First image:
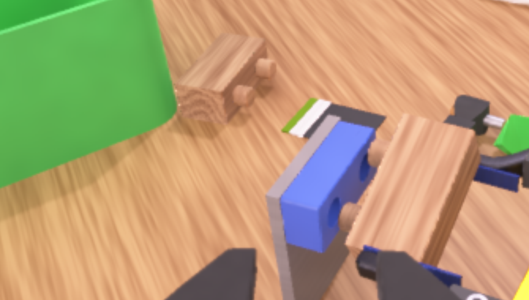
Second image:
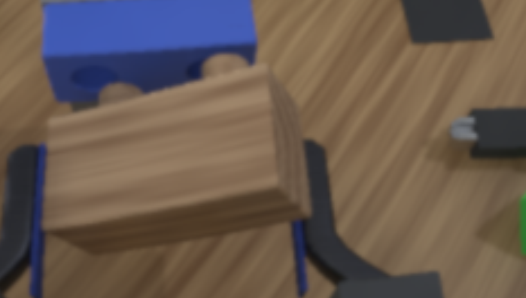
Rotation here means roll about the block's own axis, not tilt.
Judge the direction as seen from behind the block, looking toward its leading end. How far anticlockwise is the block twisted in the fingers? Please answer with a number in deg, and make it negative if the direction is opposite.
25
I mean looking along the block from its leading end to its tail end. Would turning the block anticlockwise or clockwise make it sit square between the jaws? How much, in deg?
Anticlockwise, 25°
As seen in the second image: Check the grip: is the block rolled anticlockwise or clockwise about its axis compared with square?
Anticlockwise
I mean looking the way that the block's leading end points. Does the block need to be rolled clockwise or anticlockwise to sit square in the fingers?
Clockwise
